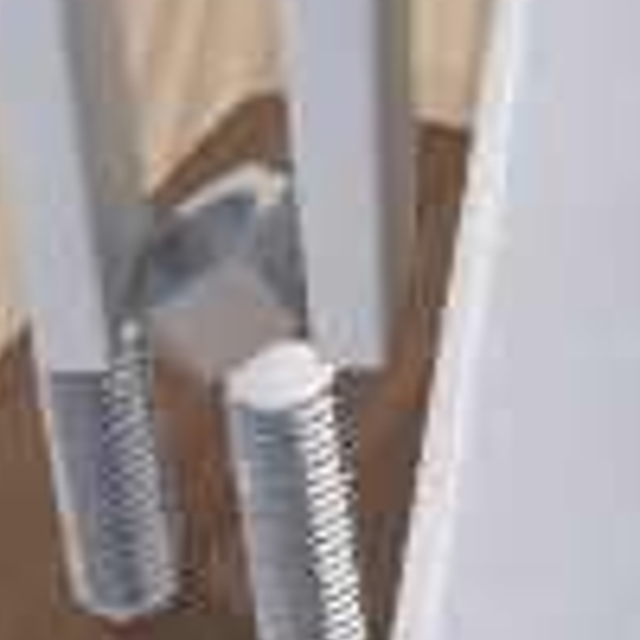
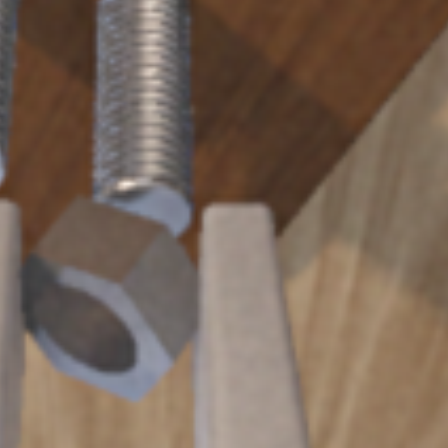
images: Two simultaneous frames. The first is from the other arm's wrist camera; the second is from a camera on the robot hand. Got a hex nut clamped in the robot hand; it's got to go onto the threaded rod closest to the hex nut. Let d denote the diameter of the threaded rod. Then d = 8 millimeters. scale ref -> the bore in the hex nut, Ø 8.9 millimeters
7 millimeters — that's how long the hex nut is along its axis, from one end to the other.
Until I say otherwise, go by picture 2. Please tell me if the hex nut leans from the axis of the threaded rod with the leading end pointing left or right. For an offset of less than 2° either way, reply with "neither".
right
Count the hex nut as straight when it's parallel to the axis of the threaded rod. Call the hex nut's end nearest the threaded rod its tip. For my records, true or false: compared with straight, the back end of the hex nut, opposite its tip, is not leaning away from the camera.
True
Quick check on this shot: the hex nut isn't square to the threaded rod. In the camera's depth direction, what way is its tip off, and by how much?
Away from the camera, 4°
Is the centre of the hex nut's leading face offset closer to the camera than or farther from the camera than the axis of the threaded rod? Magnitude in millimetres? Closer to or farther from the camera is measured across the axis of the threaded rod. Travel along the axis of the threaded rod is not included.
closer, 0.1 mm
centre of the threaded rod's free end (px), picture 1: (280, 374)
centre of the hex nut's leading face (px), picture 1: (260, 310)
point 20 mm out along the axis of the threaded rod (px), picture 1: (246, 126)
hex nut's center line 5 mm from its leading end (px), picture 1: (215, 255)
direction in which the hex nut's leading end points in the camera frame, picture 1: [0.54, 0.71, 0.45]
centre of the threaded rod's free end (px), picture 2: (143, 215)
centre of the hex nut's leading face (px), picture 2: (132, 269)
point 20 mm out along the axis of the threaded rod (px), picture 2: (143, 438)
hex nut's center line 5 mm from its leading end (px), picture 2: (98, 313)
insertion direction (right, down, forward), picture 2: [0.02, -0.84, 0.54]
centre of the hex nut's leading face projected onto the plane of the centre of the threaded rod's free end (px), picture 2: (133, 214)
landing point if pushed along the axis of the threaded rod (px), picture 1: (268, 373)
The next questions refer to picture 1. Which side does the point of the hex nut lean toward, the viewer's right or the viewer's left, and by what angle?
The viewer's right, 29°
